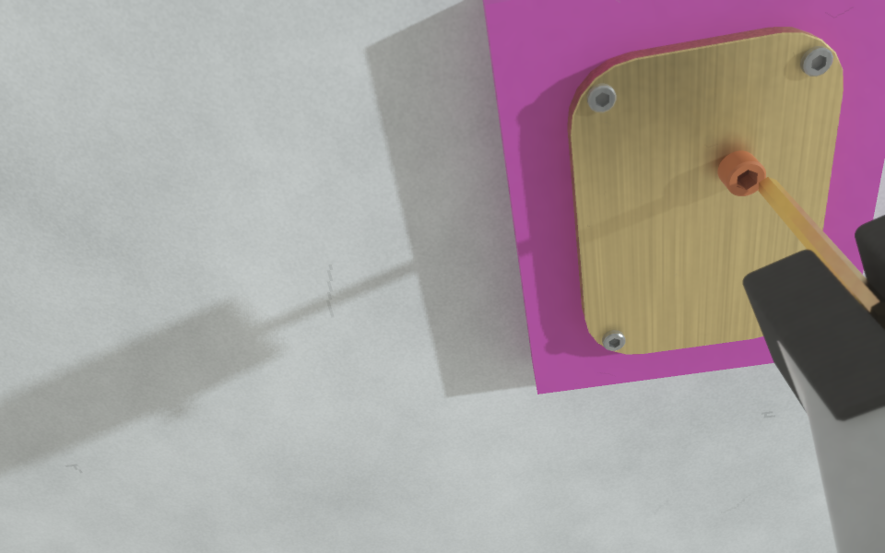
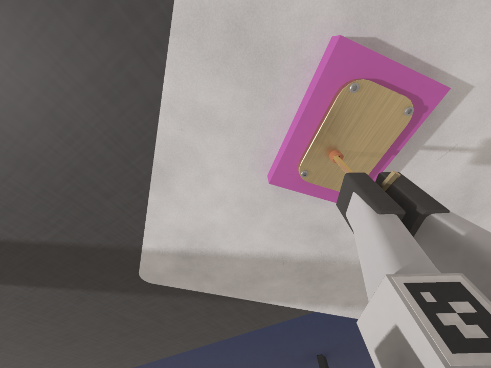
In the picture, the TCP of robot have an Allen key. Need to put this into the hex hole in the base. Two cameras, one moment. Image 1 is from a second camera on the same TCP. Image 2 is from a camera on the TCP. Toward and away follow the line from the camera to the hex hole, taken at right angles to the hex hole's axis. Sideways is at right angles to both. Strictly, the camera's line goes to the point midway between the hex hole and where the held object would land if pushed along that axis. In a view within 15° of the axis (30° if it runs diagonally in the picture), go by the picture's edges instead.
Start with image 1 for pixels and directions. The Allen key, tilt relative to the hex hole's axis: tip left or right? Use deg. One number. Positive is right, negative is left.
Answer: 1
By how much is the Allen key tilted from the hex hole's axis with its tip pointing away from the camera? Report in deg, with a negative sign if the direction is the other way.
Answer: 1
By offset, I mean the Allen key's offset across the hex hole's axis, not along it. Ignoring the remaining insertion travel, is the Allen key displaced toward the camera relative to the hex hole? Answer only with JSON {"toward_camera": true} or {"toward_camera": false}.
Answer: {"toward_camera": false}
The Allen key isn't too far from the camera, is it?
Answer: Yes, it is.
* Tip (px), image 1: (766, 184)
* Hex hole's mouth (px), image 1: (747, 180)
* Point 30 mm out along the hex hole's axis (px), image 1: (829, 273)
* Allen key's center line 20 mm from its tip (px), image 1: (817, 242)
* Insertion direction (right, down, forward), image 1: [-0.01, -0.55, 0.84]
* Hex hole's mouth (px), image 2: (338, 158)
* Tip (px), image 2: (335, 157)
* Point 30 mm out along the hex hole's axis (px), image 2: (363, 186)
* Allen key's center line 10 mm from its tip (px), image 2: (343, 166)
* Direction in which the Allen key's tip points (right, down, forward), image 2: [-0.04, -0.57, 0.82]
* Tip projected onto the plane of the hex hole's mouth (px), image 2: (334, 156)
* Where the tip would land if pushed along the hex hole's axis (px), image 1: (762, 180)
